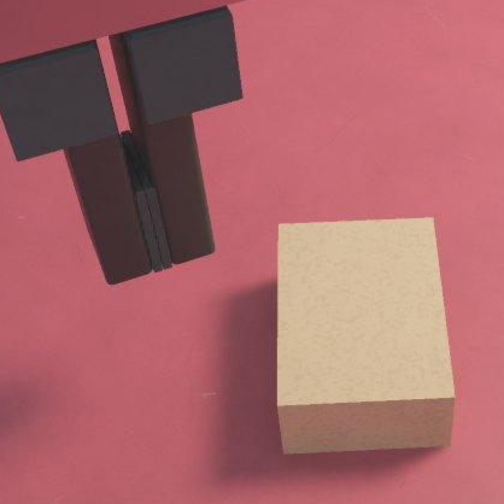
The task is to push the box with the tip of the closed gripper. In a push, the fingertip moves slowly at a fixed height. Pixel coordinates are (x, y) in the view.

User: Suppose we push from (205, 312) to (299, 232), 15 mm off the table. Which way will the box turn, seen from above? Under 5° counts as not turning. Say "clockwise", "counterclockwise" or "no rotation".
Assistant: clockwise
